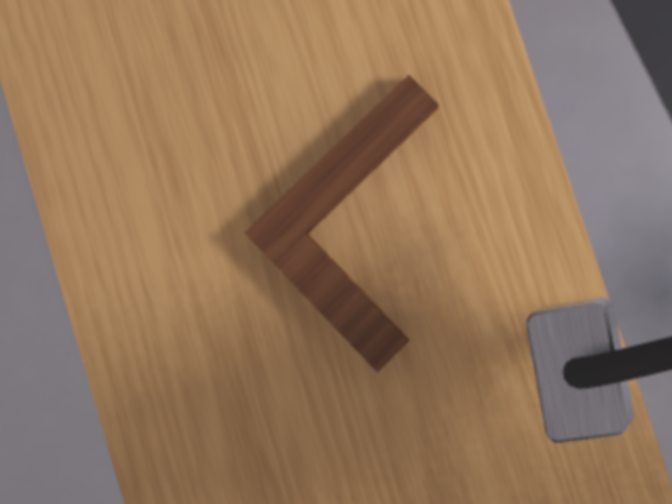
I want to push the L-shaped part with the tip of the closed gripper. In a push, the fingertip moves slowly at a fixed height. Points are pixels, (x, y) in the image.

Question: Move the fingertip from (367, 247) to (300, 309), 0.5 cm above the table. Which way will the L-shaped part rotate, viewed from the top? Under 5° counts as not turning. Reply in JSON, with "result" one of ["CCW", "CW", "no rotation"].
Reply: {"result": "CW"}
